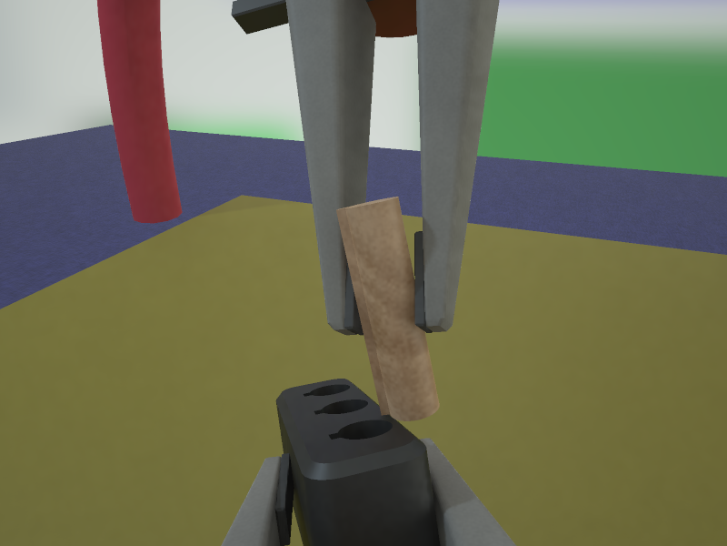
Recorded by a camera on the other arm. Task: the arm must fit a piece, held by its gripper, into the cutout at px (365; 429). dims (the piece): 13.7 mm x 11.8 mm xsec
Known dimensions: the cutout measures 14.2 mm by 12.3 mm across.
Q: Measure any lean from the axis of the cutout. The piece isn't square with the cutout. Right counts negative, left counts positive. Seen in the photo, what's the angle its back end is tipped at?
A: 4°

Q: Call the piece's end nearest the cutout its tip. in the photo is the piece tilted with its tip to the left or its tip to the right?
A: right

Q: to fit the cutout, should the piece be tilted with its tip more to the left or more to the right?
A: left

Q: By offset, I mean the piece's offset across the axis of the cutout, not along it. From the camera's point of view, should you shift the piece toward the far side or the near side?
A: The near side

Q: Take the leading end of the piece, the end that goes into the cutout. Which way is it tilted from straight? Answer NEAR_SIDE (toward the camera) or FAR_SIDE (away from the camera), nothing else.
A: FAR_SIDE

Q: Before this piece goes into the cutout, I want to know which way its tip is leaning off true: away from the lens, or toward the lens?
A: Away from the lens

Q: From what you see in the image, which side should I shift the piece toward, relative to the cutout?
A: The left

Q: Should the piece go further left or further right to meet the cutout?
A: left

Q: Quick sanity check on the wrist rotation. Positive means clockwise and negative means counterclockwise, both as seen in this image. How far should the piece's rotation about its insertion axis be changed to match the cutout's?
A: -26°

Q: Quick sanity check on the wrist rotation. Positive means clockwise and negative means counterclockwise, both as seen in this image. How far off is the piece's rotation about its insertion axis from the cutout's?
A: 26°

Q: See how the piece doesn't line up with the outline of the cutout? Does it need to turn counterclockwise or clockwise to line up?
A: counterclockwise
